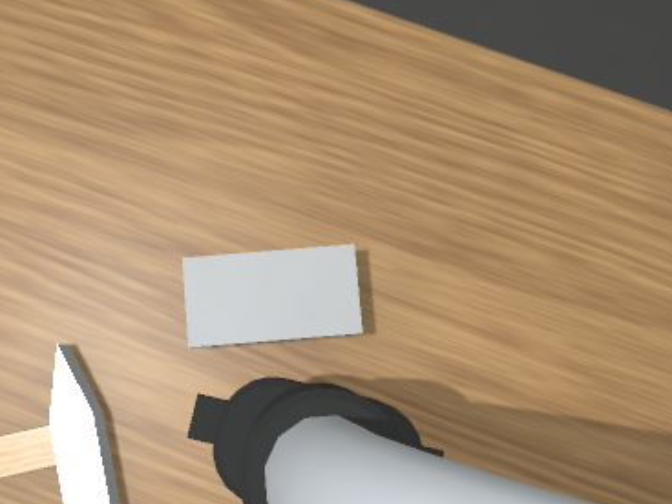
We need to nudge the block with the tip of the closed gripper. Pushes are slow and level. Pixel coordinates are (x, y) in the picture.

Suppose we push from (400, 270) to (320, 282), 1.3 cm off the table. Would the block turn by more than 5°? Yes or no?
No
